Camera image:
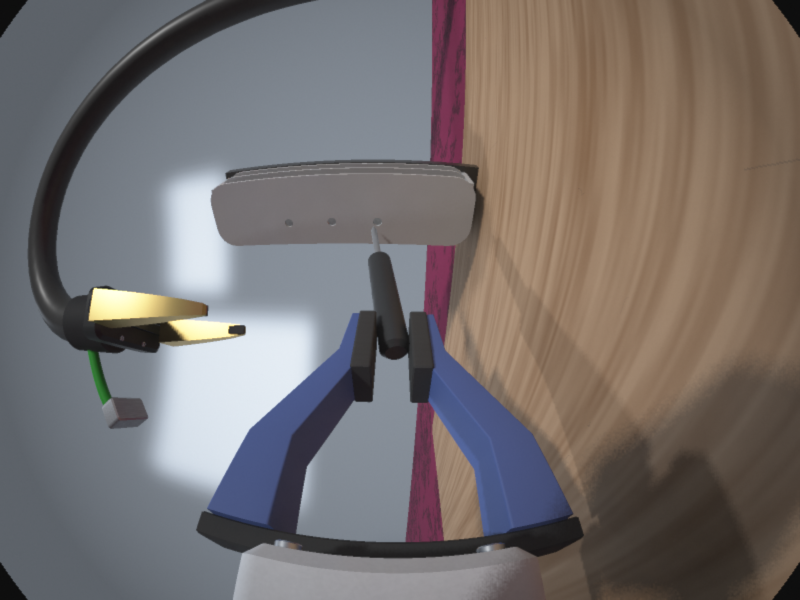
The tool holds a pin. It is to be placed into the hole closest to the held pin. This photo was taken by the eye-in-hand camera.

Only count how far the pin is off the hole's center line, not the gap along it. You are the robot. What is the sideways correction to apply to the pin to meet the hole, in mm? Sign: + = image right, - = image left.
+2 mm

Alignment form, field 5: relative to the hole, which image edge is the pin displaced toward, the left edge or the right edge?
Left edge

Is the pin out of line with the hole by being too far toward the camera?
No

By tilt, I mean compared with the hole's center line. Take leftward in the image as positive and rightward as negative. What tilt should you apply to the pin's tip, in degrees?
-9°

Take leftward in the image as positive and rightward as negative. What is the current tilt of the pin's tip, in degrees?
9°

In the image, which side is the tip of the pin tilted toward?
Left
